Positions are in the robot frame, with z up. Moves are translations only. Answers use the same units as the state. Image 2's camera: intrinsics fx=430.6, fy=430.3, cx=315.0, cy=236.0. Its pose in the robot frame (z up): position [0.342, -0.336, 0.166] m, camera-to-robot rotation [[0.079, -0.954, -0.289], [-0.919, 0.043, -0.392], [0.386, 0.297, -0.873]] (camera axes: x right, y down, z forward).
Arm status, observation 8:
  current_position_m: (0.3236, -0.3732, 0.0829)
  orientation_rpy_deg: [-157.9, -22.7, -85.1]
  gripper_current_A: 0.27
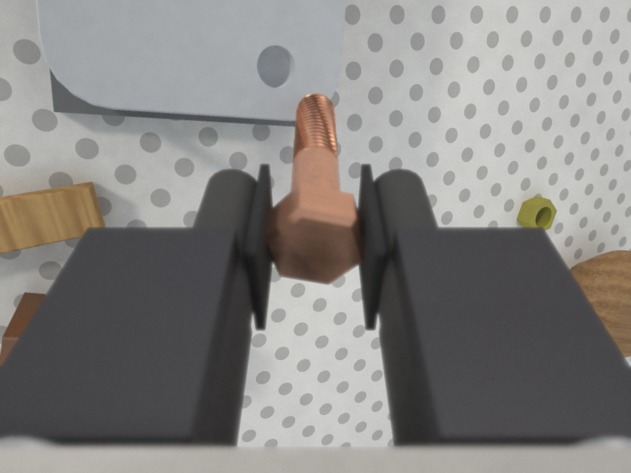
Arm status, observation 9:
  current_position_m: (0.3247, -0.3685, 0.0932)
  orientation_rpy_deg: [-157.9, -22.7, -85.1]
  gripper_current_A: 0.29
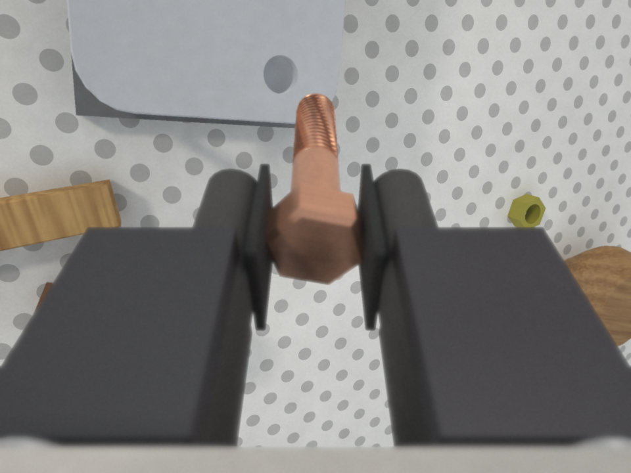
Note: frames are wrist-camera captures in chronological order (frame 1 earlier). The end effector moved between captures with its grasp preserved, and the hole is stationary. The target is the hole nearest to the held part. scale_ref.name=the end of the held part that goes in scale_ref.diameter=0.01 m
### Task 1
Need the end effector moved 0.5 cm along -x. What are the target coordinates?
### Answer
(0.3197, -0.3685, 0.0932)

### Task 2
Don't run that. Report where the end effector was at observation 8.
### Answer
(0.3236, -0.3732, 0.0829)
